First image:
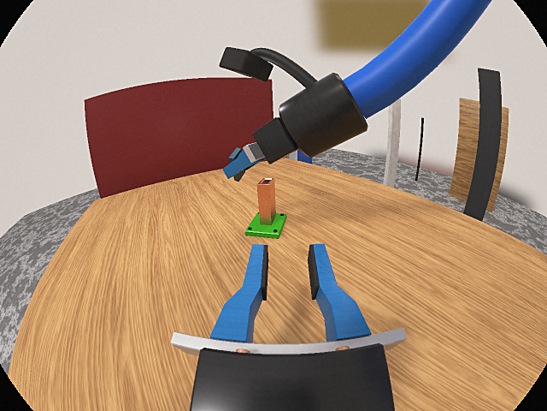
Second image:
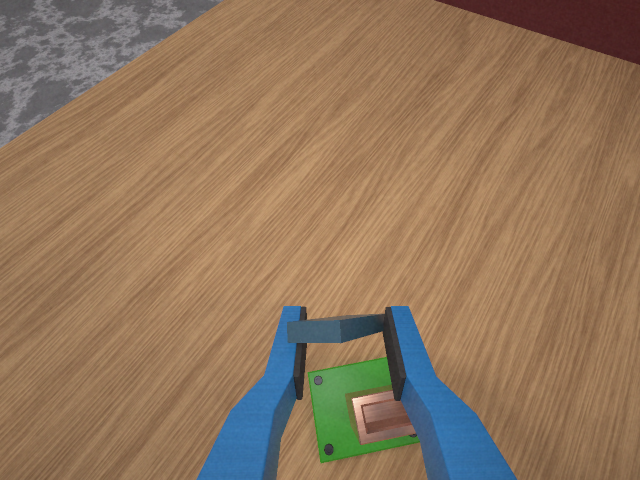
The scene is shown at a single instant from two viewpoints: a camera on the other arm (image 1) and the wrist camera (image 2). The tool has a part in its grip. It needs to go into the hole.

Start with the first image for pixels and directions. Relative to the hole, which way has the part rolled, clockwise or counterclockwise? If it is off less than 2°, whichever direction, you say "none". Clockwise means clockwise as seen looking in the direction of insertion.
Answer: clockwise
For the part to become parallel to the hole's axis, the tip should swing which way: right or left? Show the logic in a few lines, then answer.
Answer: Tip at (240, 176)
30 mm back along its center line: (236, 159)
If it were straight, that would be at (238, 153)
The difference has a component of 1.2 px left
At about 0.82 px/mm, that's 1.2 / 0.82 = 1.5 mm
Its back end leans asin(1.5 / 30) = 3° that way, so its tip points right
=> left
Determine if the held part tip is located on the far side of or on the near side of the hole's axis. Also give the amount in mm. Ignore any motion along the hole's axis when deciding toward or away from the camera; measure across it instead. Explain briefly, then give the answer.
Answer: Tip at (240, 176), hole at (266, 181)
Gap along the axis ≈ 6.6 mm
Pushed straight in, it lands at (240, 181)
Its miss has a component of 2.1 px to the far side
Scale that way ≈ 0.22 px/mm
Offset = 2.1 / 0.22 = 9.5 mm
=> far side, 9.5 mm
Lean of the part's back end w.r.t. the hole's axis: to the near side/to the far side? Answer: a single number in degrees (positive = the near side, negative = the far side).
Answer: +33
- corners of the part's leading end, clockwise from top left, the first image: (241, 170), (245, 171), (238, 181), (234, 180)
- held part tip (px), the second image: (366, 322)
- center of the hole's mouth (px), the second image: (391, 413)
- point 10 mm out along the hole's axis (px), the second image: (397, 416)
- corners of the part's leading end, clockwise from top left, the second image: (346, 315), (387, 313), (389, 329), (347, 330)
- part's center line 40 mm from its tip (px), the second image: (313, 331)
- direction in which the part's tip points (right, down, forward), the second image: [0.52, 0.14, 0.84]
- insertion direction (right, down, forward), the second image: [0.02, 0.43, 0.90]
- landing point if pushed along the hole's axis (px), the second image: (365, 325)
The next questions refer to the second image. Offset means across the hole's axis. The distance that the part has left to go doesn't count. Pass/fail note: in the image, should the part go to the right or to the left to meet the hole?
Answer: To the right
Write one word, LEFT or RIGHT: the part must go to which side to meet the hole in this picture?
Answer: RIGHT
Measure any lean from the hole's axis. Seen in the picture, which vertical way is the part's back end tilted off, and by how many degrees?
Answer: Down, 13°
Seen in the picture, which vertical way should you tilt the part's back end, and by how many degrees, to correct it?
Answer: Up, 13°
